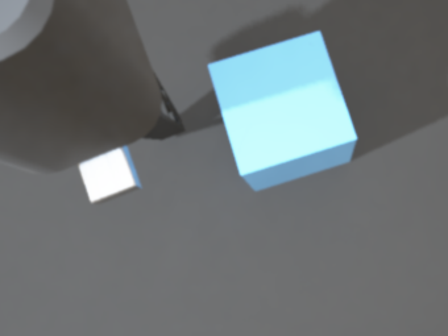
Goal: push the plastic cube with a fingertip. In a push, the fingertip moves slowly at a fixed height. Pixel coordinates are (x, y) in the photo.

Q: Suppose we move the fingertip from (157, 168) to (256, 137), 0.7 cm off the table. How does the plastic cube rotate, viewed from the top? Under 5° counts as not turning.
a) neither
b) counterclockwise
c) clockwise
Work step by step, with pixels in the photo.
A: In the photo, it goes mostly right.
The center of mass is at (285, 117). Projected to the push's height, it's at (287, 127).
The push's line passes through the center of mass.
Pushing right, through the center of mass, slides it with almost no turn.
Answer: a
